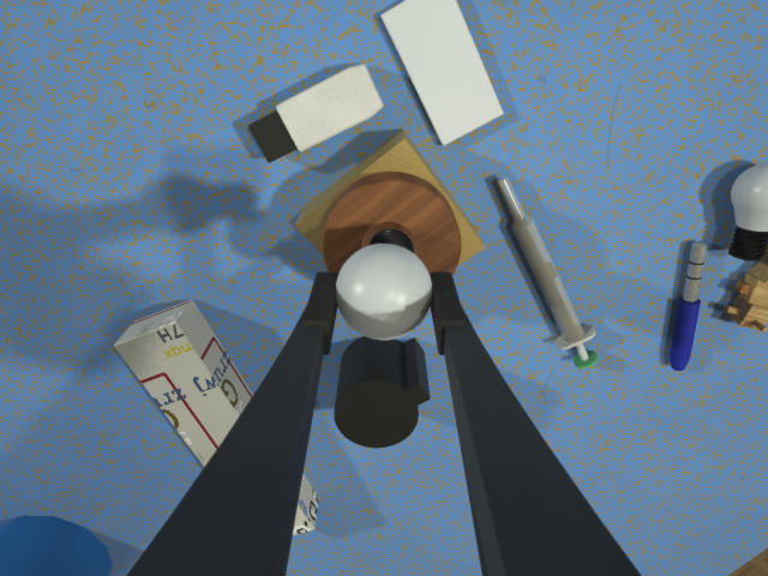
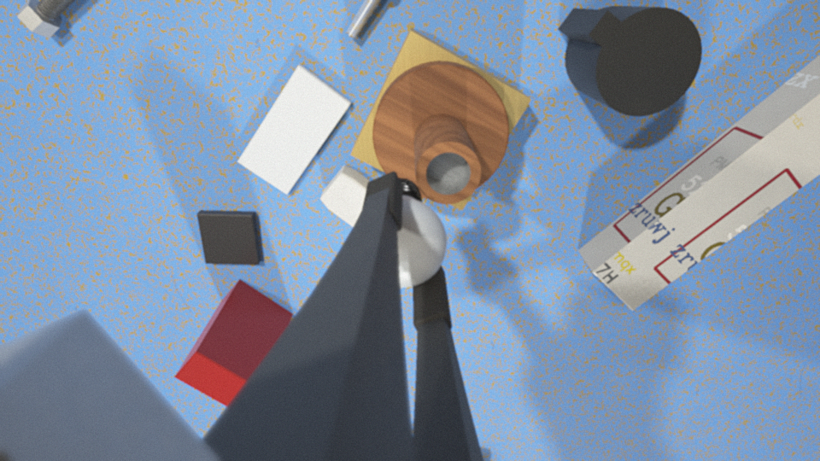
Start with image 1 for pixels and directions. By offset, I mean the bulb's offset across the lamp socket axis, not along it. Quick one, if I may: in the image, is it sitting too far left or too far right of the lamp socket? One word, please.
right
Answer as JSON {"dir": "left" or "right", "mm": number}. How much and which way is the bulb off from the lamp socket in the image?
{"dir": "right", "mm": 1}
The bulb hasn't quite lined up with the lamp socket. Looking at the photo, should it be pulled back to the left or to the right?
It should be pulled back to the left.
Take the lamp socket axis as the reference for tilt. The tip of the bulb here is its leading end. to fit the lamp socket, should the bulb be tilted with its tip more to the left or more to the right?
left
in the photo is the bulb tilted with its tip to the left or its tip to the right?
right
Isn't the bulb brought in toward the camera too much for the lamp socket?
Yes
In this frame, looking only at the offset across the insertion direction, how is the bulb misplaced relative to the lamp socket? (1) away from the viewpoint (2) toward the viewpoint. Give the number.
2
